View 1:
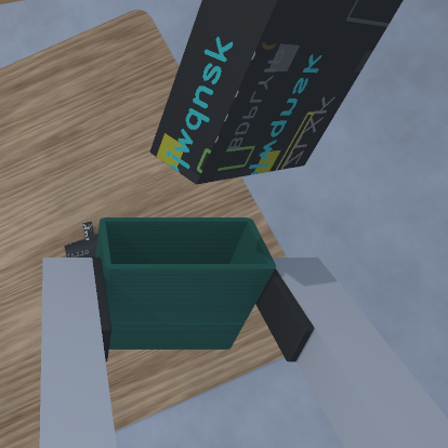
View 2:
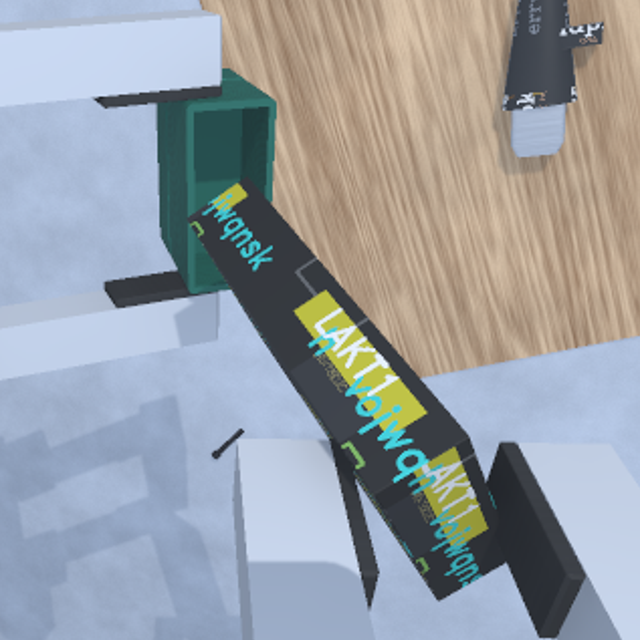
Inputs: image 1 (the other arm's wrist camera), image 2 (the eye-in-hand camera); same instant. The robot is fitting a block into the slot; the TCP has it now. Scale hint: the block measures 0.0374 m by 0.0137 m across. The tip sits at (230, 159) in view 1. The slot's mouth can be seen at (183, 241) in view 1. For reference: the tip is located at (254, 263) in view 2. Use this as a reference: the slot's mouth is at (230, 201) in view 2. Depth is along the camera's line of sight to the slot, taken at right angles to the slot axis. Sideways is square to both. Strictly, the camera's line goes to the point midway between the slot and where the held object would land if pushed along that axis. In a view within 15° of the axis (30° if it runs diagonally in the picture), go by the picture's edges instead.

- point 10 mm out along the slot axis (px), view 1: (191, 212)
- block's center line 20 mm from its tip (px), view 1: (275, 65)
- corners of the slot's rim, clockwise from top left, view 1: (105, 221), (247, 221), (269, 264), (111, 264)
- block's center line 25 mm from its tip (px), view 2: (307, 334)
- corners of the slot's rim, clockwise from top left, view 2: (193, 111), (269, 106), (261, 280), (195, 287)
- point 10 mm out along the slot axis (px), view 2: (241, 216)
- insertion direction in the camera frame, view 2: [-0.19, -0.55, 0.81]
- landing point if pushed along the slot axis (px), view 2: (222, 220)
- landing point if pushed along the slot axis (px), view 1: (200, 246)
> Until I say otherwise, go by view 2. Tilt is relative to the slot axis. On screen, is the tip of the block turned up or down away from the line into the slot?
up
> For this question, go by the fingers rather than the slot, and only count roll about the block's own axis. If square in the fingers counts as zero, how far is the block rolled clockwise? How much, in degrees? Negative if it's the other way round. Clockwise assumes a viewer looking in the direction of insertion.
-29
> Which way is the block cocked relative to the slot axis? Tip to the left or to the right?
left
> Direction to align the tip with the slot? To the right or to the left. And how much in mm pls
1.6 mm right
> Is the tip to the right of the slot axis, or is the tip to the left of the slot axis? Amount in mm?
1.6 mm left
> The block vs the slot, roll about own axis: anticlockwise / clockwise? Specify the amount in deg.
30° anticlockwise
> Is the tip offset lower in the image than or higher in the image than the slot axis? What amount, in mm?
4.3 mm lower
